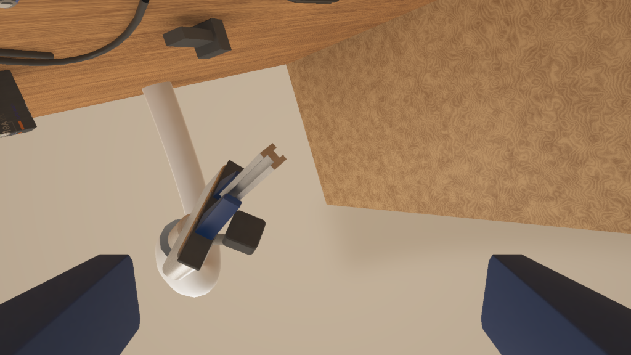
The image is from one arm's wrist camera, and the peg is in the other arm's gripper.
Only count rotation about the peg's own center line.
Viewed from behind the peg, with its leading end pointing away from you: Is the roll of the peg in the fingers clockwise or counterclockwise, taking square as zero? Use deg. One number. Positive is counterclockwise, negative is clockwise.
22
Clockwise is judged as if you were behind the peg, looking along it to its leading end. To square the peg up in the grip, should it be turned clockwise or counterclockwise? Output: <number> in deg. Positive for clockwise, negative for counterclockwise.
22
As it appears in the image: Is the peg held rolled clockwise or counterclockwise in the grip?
clockwise
